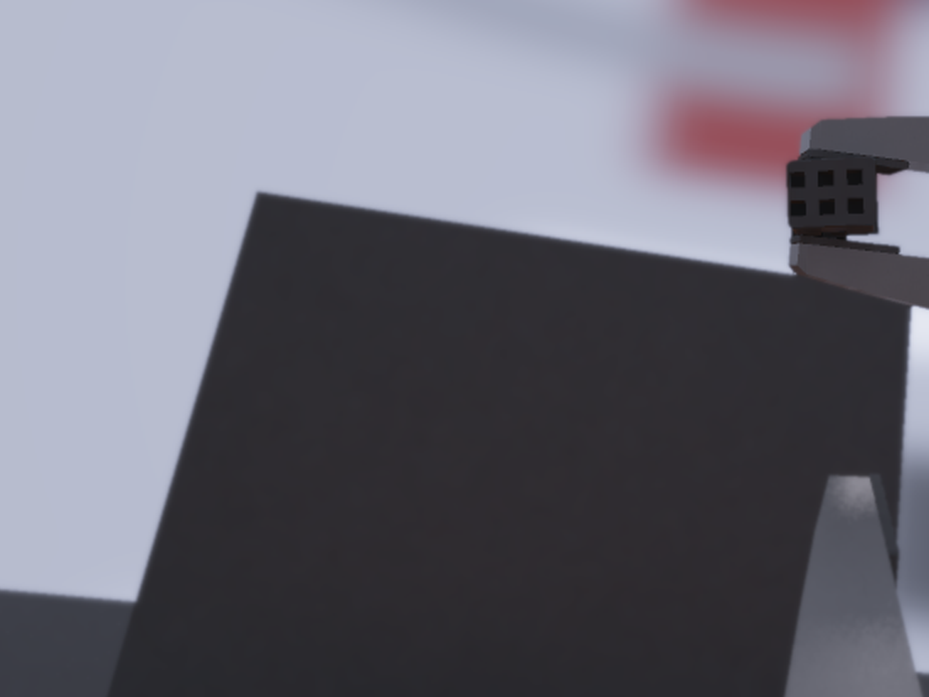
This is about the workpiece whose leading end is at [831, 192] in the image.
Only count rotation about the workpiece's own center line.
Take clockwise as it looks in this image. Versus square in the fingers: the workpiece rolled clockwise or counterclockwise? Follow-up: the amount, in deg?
8 degrees counterclockwise
